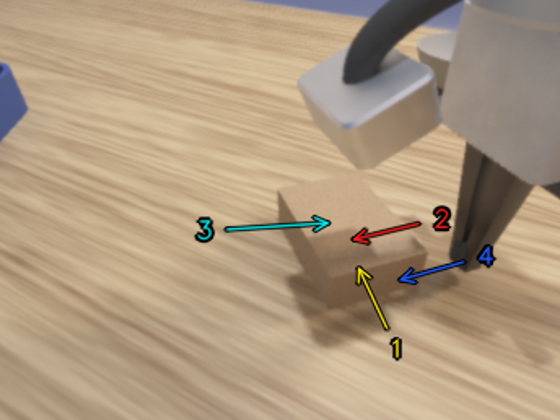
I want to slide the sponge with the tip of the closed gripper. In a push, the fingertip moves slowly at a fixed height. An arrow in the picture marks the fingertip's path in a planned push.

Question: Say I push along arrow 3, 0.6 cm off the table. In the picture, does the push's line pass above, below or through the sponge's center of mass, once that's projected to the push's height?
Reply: Above it

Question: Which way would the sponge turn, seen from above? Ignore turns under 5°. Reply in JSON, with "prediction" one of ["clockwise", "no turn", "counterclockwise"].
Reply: {"prediction": "clockwise"}
